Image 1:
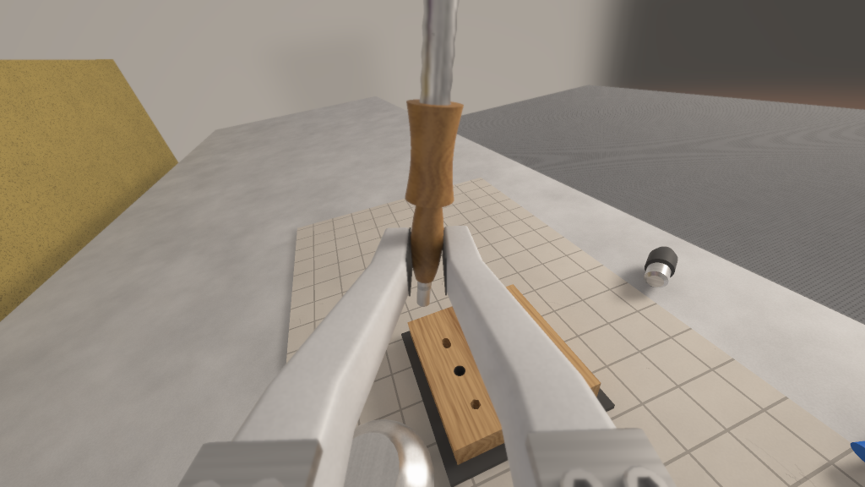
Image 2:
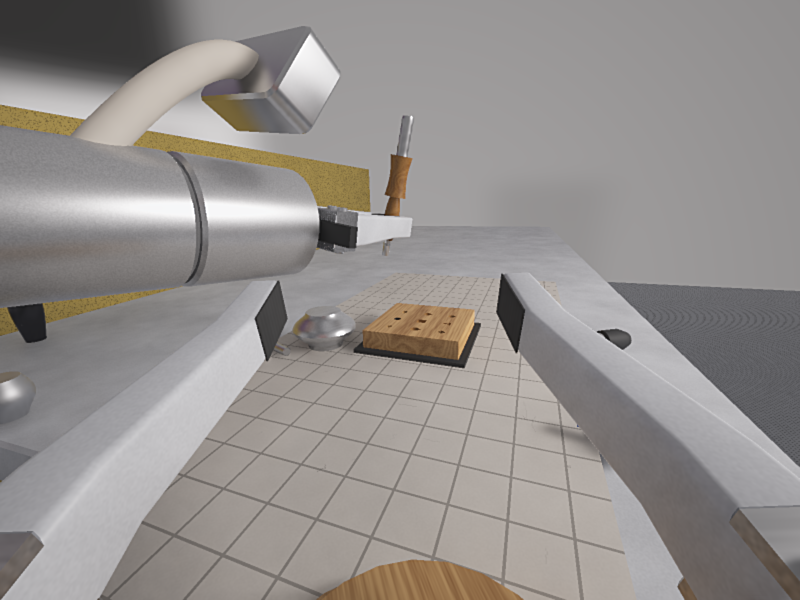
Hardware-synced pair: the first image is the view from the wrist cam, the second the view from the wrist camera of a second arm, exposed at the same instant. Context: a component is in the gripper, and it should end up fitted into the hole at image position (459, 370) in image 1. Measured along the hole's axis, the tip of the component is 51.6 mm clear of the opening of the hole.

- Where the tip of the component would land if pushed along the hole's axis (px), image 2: [386, 316]
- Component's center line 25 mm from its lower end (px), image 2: [390, 223]
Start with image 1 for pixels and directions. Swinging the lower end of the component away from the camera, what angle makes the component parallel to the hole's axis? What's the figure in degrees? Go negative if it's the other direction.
1.8
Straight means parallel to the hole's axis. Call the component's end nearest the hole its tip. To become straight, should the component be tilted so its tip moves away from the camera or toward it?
It should be tilted so its tip moves away from the camera.
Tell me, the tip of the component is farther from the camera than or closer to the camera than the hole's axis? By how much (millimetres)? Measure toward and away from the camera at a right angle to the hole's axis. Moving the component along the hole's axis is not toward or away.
0.3 mm closer
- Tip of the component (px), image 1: [423, 302]
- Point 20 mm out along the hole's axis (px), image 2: [397, 295]
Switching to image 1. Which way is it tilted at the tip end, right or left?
left
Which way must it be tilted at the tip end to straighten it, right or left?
right
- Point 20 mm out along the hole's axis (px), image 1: [455, 345]
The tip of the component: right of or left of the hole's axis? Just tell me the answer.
Left
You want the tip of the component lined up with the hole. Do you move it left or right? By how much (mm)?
10.2 mm right
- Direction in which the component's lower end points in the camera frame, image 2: [-0.18, 0.92, 0.35]
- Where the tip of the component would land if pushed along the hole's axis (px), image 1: [439, 375]
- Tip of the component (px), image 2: [385, 255]
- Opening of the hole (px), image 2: [397, 318]
